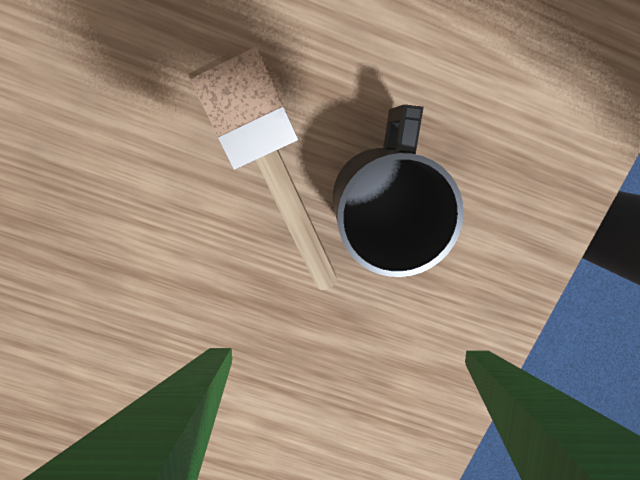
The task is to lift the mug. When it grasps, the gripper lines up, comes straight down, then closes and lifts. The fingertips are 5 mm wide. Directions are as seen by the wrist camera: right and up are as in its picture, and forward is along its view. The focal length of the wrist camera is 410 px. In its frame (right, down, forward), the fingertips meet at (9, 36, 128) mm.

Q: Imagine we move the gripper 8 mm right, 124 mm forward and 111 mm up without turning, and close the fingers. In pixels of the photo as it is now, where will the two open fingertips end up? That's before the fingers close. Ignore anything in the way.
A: (288, 116) and (406, 118)

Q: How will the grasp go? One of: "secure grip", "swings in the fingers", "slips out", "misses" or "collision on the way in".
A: collision on the way in

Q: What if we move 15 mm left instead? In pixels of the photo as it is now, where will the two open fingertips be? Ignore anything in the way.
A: (183, 354) and (416, 356)

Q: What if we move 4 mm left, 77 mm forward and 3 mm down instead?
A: (257, 316) and (403, 318)

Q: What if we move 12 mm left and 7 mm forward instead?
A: (198, 348) and (420, 350)

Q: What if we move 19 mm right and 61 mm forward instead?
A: (300, 317) and (459, 318)

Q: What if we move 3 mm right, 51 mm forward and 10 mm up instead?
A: (264, 298) and (431, 300)

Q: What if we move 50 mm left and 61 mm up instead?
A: (70, 157) and (304, 160)

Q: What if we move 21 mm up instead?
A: (232, 287) and (465, 290)
